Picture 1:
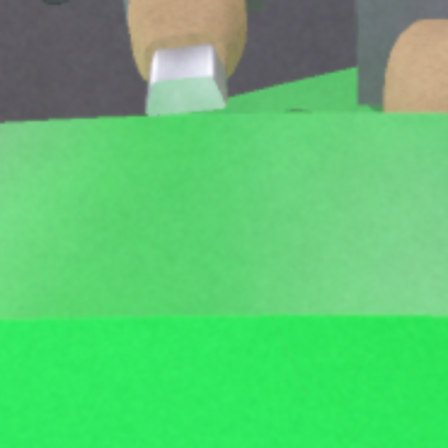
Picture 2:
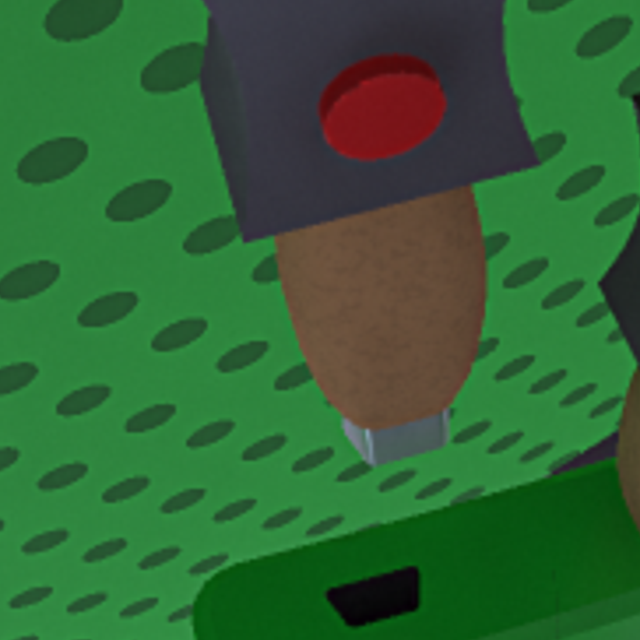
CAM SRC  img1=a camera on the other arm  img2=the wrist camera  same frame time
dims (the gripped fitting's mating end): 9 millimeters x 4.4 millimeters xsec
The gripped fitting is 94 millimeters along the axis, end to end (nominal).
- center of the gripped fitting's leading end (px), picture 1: (184, 95)
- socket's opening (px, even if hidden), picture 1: (126, 194)
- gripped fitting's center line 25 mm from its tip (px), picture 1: (188, 12)
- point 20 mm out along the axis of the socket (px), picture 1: (154, 99)
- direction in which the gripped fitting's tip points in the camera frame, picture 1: [0.07, 0.70, -0.71]
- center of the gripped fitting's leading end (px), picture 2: (402, 436)
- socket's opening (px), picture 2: (377, 598)
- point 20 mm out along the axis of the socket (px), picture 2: (380, 494)
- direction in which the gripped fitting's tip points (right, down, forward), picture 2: [0.06, 0.70, 0.71]
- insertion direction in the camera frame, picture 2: [-0.02, 0.72, 0.69]
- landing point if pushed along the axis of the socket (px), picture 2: (395, 572)
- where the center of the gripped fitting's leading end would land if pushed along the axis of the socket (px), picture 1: (155, 213)
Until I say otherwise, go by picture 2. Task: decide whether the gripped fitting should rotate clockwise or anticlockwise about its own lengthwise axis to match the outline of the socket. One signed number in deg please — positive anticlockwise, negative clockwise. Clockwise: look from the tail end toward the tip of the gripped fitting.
+3
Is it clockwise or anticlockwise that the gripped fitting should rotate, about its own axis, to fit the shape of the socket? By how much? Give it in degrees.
anticlockwise, 3°
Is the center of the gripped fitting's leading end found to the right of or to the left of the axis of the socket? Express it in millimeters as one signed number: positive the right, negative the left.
+1.6
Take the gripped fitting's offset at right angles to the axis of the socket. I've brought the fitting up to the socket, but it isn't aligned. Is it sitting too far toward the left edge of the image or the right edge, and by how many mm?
The right edge, 1.6 mm
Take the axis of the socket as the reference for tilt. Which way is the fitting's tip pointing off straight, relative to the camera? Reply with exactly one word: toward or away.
away
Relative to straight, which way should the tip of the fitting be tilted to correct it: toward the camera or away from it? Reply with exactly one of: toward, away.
toward
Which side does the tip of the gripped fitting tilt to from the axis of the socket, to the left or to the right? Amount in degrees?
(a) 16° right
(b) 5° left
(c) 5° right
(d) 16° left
c
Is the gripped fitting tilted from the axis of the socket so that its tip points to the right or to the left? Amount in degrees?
right, 5°
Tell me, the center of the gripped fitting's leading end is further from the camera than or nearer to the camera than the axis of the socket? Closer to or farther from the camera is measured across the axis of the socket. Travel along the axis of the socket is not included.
further
